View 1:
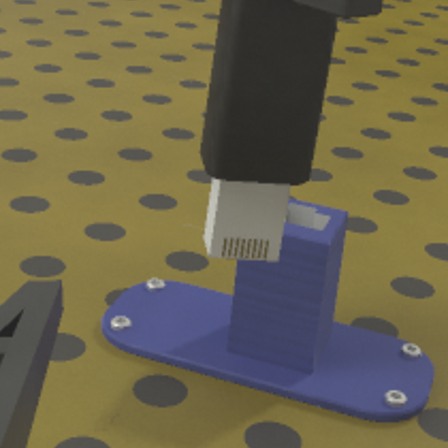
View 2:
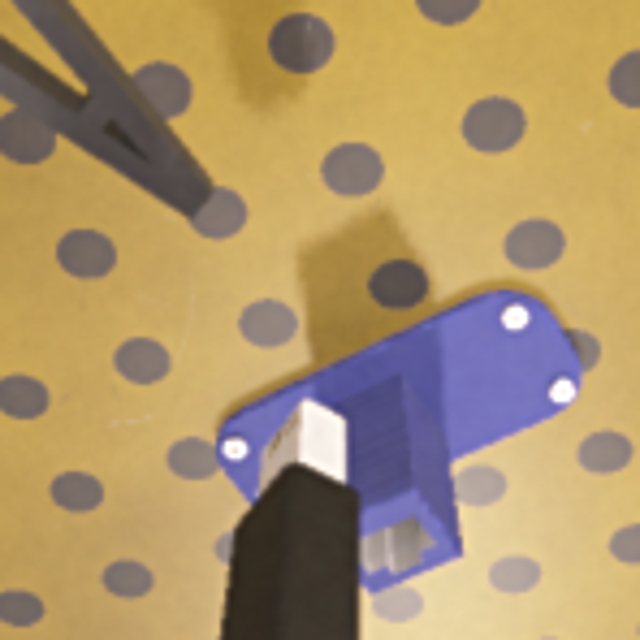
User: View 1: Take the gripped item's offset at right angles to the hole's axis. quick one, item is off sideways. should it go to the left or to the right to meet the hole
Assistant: to the right
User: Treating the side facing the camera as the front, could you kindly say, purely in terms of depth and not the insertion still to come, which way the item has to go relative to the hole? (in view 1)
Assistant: Toward the back
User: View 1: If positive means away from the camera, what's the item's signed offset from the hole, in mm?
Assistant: -29.2 mm
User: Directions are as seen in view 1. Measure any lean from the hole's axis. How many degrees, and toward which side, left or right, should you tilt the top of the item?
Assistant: 2.5 degrees, left
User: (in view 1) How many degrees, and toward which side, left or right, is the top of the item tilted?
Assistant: 2.5 degrees, right
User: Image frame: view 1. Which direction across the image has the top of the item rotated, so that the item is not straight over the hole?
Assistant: Right
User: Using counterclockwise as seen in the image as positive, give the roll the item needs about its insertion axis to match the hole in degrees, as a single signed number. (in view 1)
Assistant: -27.6
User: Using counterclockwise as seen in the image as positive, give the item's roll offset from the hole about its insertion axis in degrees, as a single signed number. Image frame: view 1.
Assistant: 27.6
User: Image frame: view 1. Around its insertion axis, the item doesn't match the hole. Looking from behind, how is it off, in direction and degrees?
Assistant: Counter-clockwise by 27.6°
